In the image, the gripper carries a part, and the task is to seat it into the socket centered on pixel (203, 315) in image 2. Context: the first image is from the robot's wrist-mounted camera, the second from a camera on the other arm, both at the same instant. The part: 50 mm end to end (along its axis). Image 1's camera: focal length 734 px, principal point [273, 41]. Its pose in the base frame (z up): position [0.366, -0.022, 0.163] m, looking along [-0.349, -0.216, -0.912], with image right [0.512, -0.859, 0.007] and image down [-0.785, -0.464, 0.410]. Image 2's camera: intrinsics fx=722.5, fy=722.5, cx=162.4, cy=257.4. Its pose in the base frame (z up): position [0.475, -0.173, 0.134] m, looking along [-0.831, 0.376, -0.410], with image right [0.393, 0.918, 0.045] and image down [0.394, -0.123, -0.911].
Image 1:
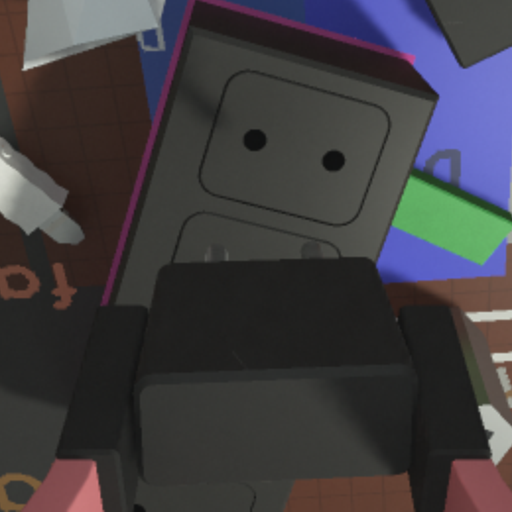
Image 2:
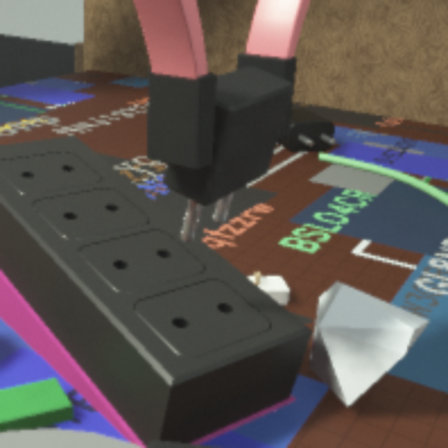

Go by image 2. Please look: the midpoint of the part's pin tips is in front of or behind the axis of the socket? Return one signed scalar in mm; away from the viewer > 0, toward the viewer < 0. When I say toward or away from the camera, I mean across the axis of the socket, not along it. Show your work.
Image 2: tip at [203, 229], socket at [203, 315]
Image 1: tip at [263, 251], socket at [294, 150]
Let g be the gap along the axis, d the offset away from image 2's camera, and s the offset to the right in image 2
s ≈ -6.1 mm
In image 2 it looks 27.2 mm out along the axis: 0.81 g + 0.59 d + 0.01 s = 27.2
In image 1 it looks -10.5 mm across the axis (right is positive): -0.97 d - 0.26 s = -10.5
Solving: g = 24.6 mm, d = 12.5 mm
So: +12.5
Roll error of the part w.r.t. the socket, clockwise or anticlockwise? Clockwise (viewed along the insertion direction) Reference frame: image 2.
Anticlockwise
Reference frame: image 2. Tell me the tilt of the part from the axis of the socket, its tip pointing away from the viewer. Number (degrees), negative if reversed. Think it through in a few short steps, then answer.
If it were straight, the part would be seen about 60° from end-on
It's seen about 60° from end-on
Its tail end leans 60 - 60 = 0°
So: 0
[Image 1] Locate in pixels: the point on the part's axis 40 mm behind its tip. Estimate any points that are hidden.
[274, 382]
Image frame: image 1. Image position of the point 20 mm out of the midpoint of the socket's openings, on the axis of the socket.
[303, 188]
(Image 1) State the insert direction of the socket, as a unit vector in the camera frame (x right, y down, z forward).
[-0.06, -0.24, 0.97]
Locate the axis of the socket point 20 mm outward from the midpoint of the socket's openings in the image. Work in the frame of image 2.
[214, 265]
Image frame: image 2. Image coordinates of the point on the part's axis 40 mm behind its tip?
[233, 115]
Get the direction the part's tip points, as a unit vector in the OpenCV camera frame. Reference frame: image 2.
[-0.19, 0.82, 0.55]
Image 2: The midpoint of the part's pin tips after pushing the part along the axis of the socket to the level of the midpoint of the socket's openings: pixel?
[190, 290]
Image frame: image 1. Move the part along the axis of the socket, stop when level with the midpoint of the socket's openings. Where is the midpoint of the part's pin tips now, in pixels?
[258, 196]
